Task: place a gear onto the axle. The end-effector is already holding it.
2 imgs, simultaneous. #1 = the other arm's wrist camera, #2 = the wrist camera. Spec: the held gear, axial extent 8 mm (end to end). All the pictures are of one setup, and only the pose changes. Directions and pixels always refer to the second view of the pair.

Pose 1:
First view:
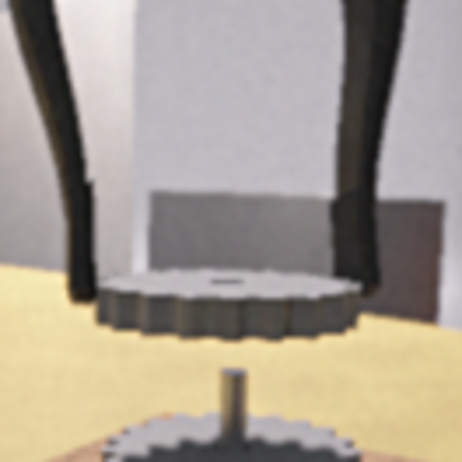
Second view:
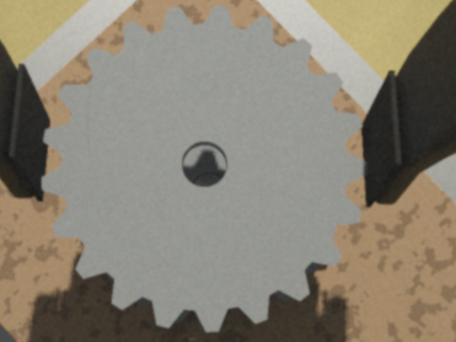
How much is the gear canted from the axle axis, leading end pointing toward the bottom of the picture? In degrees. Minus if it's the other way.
1

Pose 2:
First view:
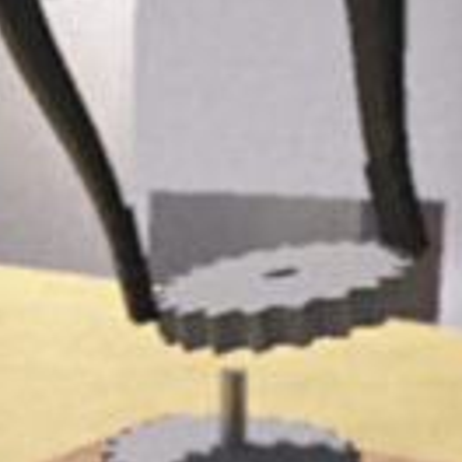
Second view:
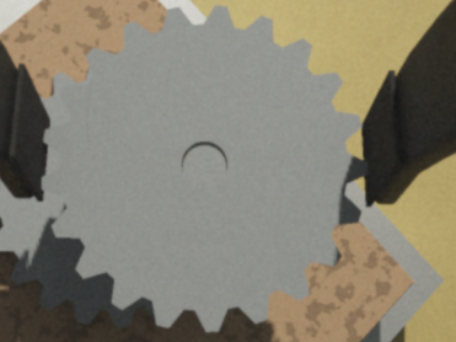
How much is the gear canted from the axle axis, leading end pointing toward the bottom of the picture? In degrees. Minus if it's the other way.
-2

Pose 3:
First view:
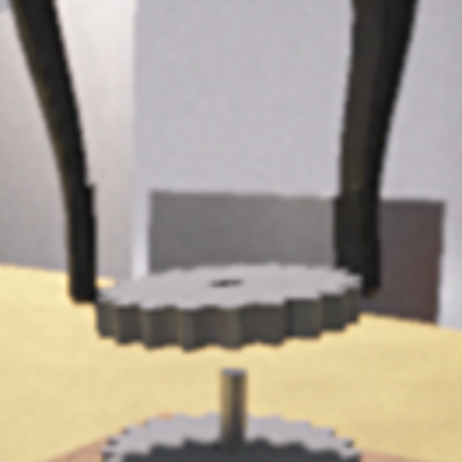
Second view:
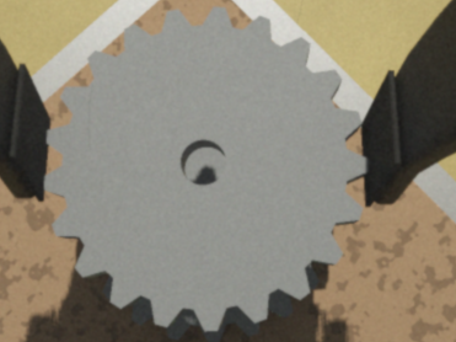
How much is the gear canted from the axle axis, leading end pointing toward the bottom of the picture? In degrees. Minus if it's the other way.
0

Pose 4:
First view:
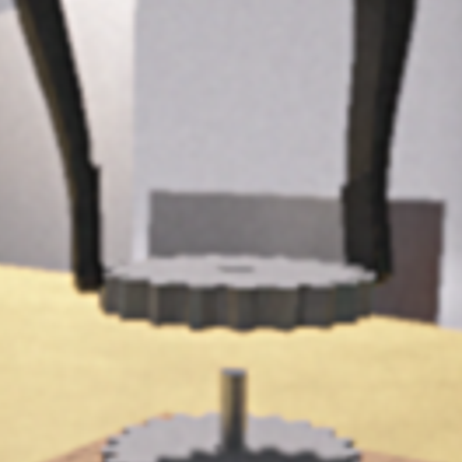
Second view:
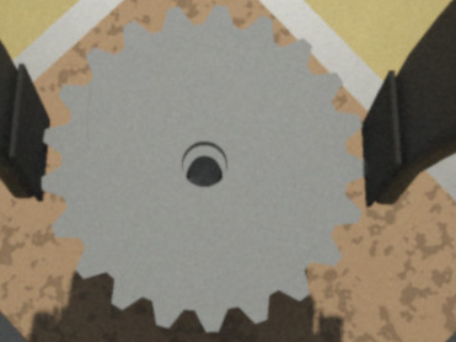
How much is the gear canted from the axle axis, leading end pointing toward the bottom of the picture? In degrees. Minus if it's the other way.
0

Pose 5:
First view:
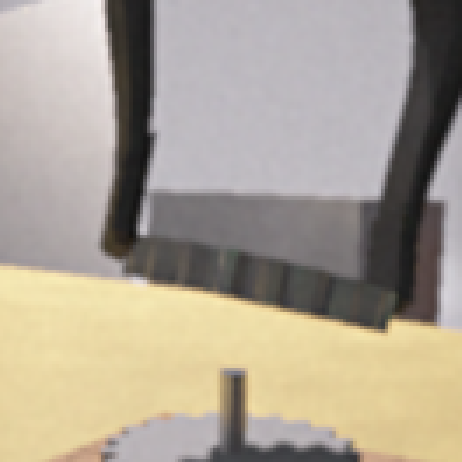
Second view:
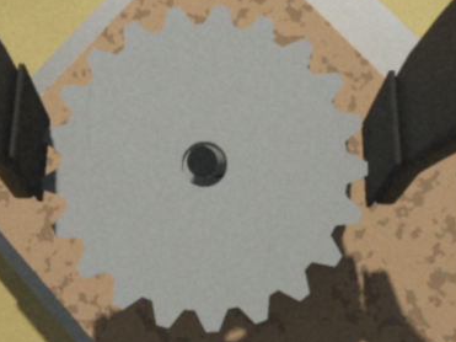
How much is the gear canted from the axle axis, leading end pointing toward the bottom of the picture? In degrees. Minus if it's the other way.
5

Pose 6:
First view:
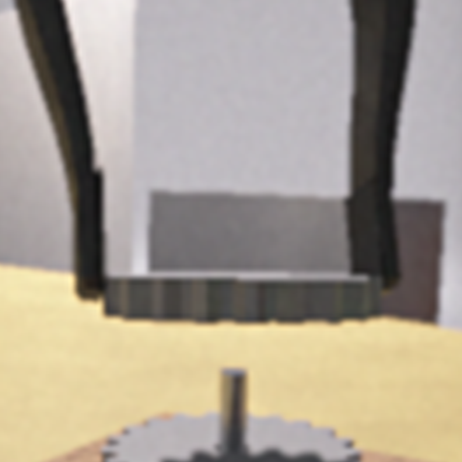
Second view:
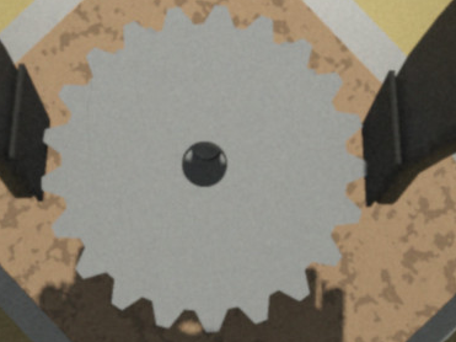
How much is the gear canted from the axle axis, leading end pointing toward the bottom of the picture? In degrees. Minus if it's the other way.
6
